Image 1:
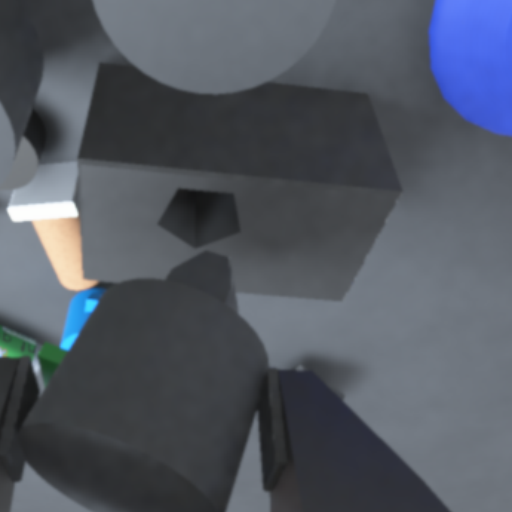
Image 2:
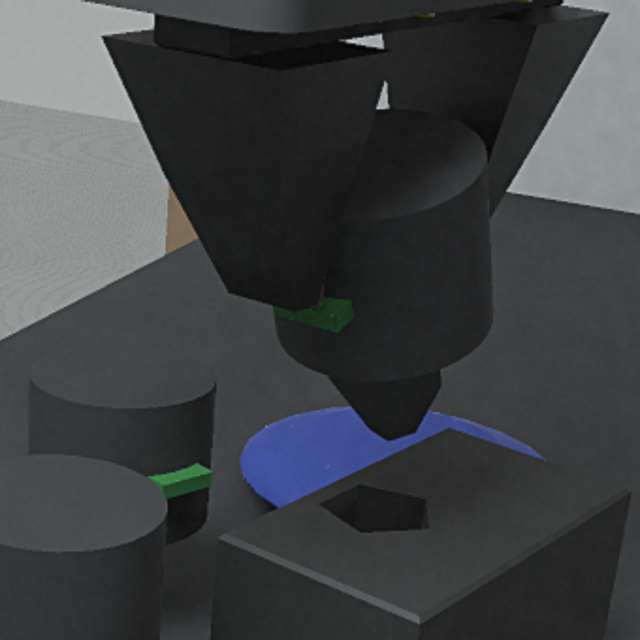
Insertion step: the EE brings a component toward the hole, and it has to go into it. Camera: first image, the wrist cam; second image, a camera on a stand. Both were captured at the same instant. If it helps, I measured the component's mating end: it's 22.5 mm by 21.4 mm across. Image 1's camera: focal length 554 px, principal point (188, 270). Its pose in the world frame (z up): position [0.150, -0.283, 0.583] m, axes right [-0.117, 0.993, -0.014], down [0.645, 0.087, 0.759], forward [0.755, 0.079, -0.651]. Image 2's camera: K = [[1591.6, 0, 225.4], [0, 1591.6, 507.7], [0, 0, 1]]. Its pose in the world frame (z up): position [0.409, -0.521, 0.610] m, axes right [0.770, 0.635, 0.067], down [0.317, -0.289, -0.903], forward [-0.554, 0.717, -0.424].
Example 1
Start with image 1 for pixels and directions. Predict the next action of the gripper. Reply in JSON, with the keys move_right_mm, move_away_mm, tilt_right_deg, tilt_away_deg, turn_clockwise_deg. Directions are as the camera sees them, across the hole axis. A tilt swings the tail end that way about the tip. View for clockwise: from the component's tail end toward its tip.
{"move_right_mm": -3.6, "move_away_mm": 0.3, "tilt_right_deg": 19, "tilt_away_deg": 3, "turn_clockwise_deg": 3}
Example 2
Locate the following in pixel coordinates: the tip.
(215, 264)
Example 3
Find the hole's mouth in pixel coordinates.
(200, 218)
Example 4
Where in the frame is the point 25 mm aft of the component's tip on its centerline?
(180, 342)
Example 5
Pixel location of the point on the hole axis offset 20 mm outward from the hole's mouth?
(201, 274)
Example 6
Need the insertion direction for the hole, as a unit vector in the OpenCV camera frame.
[0.01, -0.76, 0.65]
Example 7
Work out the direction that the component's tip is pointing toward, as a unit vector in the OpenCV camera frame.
[0.34, -0.69, 0.64]
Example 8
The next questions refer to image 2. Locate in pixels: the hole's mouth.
(378, 509)
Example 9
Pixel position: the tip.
(394, 426)
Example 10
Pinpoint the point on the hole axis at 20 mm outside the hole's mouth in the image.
(389, 418)
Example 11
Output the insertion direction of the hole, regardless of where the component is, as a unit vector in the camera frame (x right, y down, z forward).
[-0.07, 0.90, 0.42]
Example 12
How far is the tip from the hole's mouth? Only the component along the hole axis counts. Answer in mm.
17.0 mm
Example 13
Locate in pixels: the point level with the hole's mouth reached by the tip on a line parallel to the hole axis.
(384, 503)
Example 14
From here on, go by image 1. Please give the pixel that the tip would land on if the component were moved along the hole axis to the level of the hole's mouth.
(214, 217)
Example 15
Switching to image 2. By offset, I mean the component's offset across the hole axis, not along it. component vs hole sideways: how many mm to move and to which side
1.1 mm, left
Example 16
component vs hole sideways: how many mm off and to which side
1.1 mm, right
